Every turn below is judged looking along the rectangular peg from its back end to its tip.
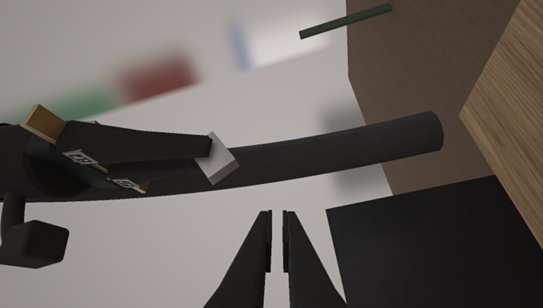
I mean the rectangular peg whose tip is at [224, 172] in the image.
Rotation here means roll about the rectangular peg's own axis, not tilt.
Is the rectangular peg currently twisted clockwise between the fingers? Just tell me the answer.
no
